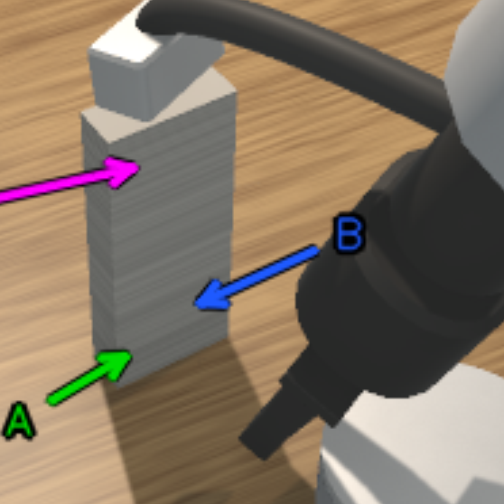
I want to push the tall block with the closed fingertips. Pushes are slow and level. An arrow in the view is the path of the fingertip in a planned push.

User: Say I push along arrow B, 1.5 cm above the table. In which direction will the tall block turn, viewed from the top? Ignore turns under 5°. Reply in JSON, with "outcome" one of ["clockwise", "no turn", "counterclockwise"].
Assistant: {"outcome": "no turn"}
